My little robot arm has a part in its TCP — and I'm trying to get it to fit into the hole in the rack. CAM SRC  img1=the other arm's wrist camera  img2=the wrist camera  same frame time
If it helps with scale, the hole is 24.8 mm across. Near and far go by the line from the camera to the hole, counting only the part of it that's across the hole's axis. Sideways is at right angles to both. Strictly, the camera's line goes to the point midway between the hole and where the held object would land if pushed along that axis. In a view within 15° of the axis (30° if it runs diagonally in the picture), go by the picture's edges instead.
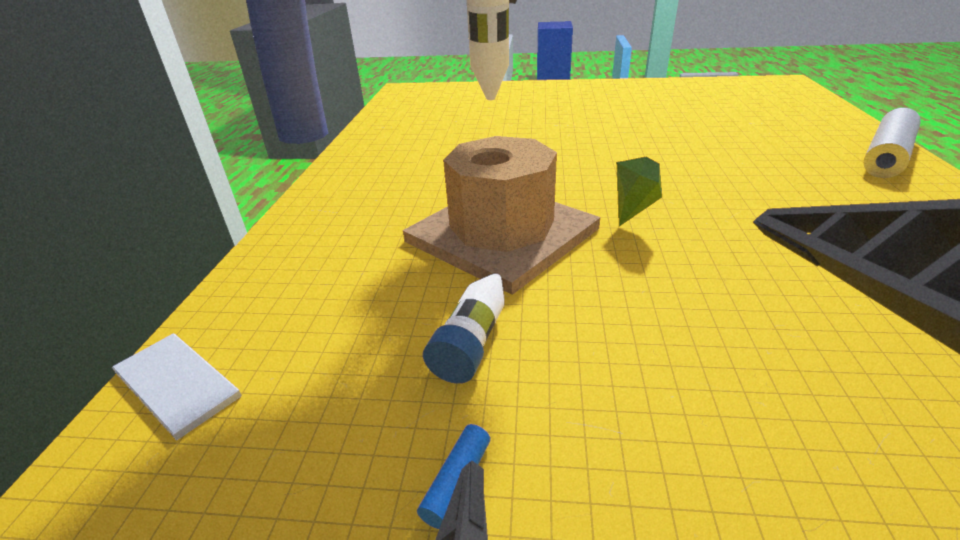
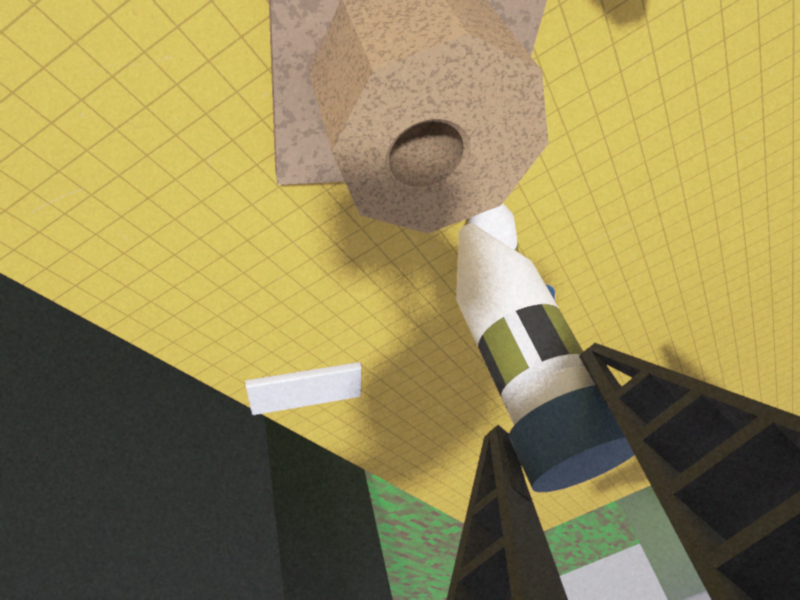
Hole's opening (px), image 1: (490, 156)
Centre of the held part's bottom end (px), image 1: (490, 98)
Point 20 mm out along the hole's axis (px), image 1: (488, 124)
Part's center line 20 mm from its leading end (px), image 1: (489, 63)
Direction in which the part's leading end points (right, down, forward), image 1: [0.04, 0.74, 0.68]
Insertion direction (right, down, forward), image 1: [0.05, 0.81, 0.58]
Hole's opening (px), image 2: (428, 159)
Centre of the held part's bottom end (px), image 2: (467, 230)
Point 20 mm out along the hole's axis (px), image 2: (446, 198)
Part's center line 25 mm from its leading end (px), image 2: (503, 300)
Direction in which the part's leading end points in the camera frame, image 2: [-0.30, -0.78, 0.55]
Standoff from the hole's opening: 0.0358 m
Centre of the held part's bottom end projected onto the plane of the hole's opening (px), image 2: (432, 156)
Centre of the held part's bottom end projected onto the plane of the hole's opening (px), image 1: (492, 156)

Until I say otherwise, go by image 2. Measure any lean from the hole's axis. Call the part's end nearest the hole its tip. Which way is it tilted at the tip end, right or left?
left

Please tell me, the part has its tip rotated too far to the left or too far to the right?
Too far to the left.

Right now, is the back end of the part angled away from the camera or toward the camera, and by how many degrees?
Away from the camera, 7 degrees

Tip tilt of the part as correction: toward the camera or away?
As correction, the tip should be tilted 7° away from the camera.

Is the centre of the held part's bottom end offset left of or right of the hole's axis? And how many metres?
0.0017 m right
